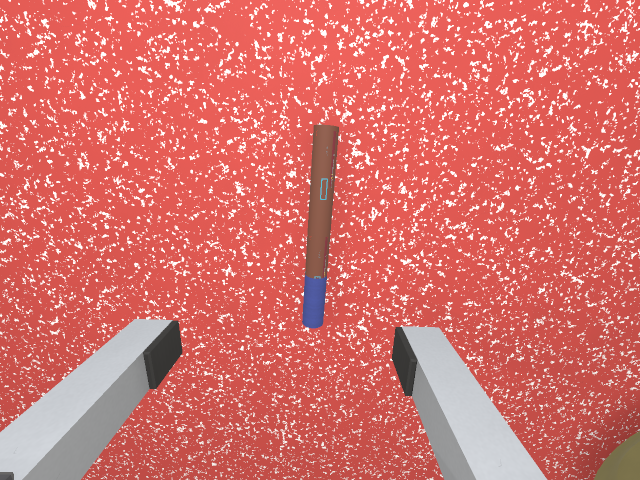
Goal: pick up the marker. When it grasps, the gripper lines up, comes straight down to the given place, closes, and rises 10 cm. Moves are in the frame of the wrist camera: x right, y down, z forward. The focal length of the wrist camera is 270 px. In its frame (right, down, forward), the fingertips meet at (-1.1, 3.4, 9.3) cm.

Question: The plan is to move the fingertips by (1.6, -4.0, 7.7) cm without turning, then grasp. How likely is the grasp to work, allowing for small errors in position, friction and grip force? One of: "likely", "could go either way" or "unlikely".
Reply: unlikely

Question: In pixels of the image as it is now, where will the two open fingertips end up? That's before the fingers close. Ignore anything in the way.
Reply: (270, 228) and (385, 231)

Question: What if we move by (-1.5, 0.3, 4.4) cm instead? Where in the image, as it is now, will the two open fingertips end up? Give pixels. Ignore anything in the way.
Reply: (195, 312) and (339, 316)

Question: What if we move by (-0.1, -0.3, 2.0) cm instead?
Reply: (204, 311) and (378, 316)

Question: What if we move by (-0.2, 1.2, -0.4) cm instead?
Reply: (166, 377) and (389, 383)

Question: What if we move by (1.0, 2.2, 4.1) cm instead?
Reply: (243, 352) and (390, 356)
